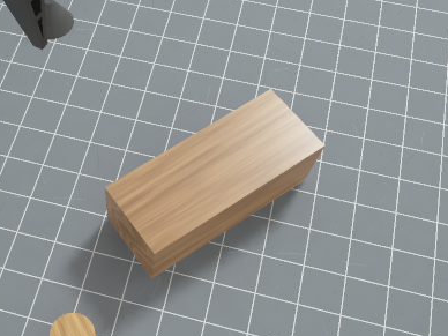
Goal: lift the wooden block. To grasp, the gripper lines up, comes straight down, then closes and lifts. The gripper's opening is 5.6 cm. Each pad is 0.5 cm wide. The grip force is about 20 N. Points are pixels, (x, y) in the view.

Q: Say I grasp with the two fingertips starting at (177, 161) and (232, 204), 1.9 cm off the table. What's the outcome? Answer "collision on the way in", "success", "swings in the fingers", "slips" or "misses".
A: collision on the way in
